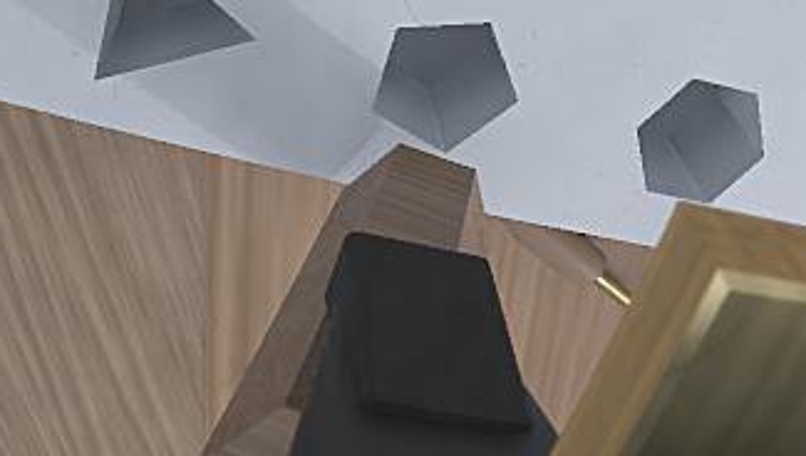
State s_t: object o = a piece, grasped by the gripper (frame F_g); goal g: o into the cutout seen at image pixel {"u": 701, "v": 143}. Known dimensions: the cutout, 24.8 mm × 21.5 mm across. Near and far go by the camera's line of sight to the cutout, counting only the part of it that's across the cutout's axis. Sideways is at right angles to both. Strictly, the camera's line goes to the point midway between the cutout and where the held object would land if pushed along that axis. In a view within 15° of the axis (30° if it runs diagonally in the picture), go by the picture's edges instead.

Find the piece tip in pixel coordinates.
(416, 216)
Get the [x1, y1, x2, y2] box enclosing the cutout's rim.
[637, 80, 763, 202]
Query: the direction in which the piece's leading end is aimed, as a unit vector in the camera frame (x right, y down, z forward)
[0.22, -0.19, 0.96]
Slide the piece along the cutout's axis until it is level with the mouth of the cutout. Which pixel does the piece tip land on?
(410, 183)
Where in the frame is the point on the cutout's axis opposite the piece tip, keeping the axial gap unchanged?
(721, 172)
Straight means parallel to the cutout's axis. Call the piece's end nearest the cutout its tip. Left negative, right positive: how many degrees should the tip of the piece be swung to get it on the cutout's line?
-8°
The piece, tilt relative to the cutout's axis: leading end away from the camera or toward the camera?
Away
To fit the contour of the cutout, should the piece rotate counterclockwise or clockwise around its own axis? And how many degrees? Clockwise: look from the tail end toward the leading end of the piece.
Counterclockwise, 1°
